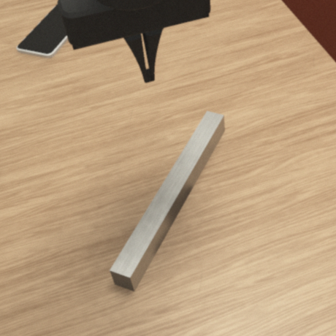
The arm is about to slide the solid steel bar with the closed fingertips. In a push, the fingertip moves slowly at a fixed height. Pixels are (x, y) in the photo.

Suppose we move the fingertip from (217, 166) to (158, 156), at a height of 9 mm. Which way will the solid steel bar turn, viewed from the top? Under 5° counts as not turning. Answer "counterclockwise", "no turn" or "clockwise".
counterclockwise

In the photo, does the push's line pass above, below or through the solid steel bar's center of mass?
Above it

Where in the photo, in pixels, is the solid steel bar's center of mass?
(174, 191)

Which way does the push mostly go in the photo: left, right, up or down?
left
